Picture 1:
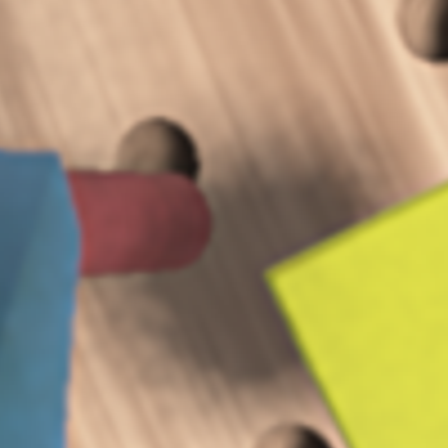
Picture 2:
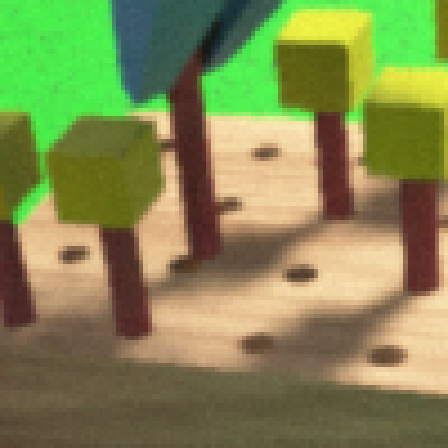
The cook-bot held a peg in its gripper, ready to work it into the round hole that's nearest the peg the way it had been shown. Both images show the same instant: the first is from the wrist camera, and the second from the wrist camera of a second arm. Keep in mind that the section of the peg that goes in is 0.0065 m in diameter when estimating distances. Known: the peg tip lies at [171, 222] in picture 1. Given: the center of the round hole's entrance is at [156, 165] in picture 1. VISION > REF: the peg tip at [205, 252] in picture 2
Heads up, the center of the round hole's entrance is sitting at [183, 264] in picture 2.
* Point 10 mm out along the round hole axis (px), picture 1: [94, 153]
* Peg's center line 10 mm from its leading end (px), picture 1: [105, 222]
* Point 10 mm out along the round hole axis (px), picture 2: [176, 216]
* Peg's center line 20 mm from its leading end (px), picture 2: [192, 155]
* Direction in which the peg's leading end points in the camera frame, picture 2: [0.09, 0.75, 0.65]
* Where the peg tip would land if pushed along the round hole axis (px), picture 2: [207, 265]
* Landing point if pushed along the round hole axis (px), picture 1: [186, 223]
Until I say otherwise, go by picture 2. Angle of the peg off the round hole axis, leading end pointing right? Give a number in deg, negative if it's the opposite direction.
-1
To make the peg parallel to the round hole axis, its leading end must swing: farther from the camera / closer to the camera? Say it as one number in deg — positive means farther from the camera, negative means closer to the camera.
-3
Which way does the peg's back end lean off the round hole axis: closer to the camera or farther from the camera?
Closer
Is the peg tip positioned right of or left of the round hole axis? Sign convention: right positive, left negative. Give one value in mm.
4.3
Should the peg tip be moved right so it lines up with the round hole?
No
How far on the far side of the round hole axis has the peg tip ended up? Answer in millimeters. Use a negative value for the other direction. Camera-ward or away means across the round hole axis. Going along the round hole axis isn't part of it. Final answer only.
-1.6
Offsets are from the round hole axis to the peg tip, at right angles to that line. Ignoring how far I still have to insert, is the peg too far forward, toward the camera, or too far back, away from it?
It's too far forward.
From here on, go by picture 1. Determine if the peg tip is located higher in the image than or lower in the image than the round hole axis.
Lower
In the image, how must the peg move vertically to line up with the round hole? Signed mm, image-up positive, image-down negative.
+3.6 mm
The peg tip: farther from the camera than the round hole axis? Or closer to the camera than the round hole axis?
Closer
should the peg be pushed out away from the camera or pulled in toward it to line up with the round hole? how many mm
pushed out away from the camera, 2.8 mm
